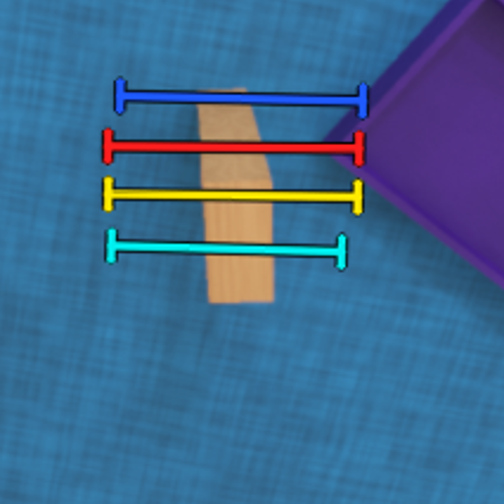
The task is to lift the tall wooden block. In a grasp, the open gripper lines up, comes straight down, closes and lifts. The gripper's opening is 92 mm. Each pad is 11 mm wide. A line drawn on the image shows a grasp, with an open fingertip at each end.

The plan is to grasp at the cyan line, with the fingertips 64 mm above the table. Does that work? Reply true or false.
true
